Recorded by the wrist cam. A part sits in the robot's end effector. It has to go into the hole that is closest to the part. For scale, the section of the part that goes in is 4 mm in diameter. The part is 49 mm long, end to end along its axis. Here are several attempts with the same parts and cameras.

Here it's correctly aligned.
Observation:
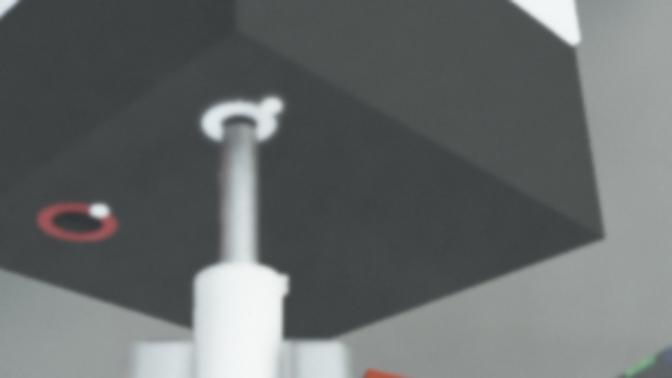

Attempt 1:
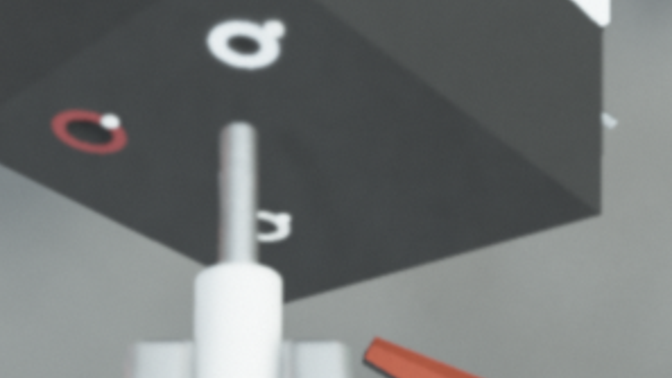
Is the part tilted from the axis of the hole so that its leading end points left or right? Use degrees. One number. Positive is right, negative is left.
-8
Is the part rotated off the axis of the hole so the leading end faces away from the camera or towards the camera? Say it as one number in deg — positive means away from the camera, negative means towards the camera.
+1
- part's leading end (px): (239, 129)

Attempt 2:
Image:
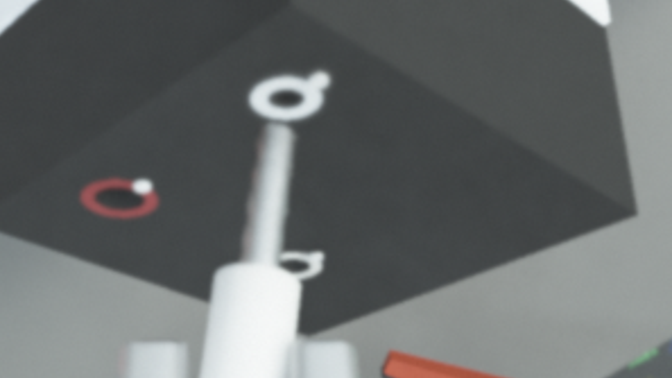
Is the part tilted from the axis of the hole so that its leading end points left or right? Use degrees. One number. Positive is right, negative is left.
+7
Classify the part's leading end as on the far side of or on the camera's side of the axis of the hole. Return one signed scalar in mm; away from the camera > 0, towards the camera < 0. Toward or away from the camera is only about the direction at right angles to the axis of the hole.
-1
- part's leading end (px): (276, 130)

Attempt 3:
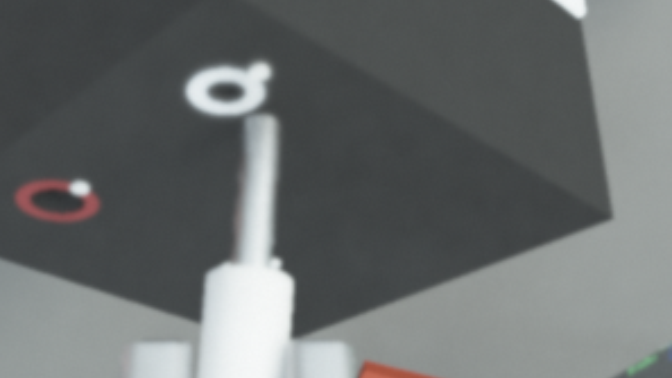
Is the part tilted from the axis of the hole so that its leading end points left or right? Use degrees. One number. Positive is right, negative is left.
+4
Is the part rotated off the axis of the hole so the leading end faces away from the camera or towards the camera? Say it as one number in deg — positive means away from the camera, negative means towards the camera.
-6
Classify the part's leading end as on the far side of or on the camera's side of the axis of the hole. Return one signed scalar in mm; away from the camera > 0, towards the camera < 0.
+4
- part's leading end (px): (261, 119)

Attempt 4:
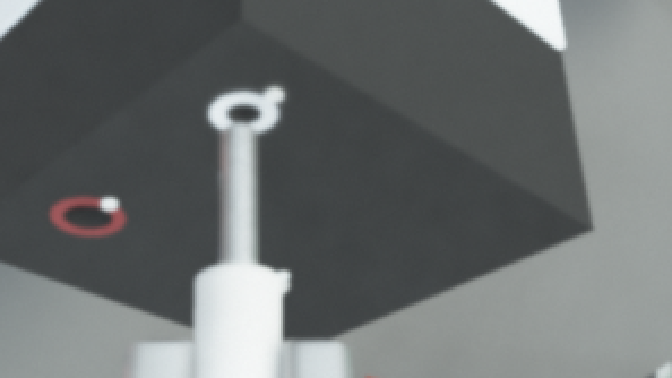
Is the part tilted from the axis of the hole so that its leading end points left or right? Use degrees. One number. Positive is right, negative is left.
0
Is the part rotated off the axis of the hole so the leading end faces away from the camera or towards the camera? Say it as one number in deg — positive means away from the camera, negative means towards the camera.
-2
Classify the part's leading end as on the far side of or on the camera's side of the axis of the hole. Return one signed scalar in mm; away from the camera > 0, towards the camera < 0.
-5
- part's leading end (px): (239, 129)

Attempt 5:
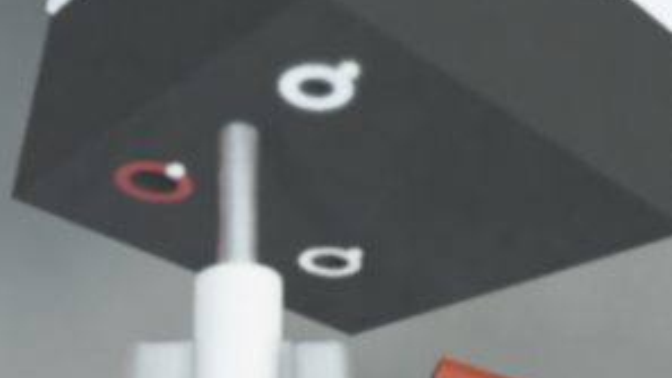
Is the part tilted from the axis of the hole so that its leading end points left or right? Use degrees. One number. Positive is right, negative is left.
-5
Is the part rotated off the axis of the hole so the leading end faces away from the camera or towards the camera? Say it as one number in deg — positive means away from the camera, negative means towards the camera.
+1
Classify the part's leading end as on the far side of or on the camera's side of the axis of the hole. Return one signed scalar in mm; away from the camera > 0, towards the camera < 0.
+2
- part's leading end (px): (239, 129)

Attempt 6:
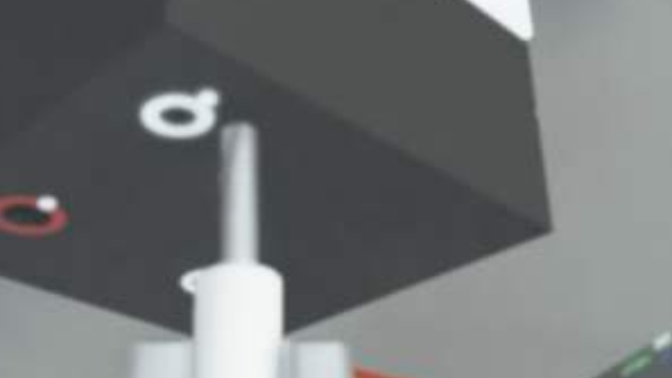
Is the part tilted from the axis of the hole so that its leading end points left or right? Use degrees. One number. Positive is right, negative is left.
0
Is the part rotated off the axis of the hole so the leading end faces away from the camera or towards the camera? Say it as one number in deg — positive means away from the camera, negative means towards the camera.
0
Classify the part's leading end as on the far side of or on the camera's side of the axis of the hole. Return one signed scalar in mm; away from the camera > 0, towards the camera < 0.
-1
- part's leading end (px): (239, 129)

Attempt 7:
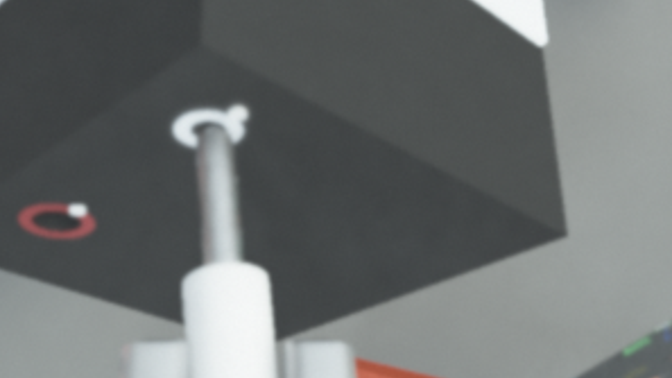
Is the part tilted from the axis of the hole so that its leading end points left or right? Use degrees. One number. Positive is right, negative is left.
-5
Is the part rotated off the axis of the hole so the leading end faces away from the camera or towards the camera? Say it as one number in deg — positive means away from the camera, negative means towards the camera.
+4
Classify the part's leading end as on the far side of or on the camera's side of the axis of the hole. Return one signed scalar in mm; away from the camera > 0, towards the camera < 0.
-3
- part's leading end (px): (213, 135)
